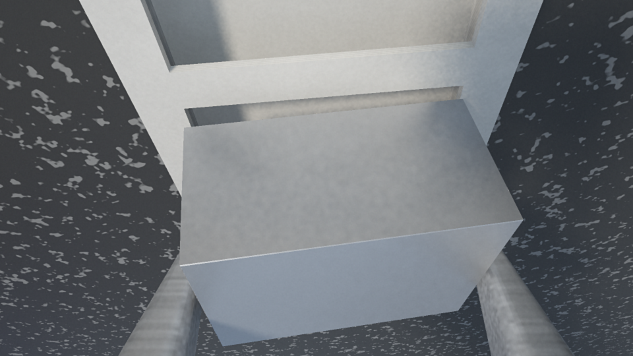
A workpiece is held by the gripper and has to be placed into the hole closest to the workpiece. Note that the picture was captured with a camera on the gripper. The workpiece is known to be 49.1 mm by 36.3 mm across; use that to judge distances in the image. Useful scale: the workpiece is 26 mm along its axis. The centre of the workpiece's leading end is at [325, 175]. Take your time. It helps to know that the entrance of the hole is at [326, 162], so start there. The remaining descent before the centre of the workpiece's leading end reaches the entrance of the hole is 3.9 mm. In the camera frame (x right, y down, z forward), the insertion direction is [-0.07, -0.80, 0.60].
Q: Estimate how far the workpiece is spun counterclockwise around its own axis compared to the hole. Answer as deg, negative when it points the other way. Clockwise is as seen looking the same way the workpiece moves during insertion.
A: -3
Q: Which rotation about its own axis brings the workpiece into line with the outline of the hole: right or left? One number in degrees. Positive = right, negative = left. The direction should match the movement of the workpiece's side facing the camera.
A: -3
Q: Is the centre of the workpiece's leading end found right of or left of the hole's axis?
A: left
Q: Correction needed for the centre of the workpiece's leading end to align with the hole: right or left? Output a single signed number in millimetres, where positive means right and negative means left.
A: 0.7
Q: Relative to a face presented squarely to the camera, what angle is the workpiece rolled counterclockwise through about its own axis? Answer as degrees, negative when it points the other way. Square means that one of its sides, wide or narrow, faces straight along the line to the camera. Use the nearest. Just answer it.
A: -8
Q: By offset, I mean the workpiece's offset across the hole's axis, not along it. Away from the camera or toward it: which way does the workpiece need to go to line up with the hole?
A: away
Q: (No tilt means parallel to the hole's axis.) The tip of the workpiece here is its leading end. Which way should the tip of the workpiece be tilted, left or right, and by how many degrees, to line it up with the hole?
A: Right, 5 degrees
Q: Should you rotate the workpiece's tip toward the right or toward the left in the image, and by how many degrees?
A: Toward the right, 5°
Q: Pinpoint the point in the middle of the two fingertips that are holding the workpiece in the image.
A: [340, 248]
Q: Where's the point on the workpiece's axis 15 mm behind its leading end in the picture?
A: [338, 238]
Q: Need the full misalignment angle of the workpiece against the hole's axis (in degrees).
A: 5
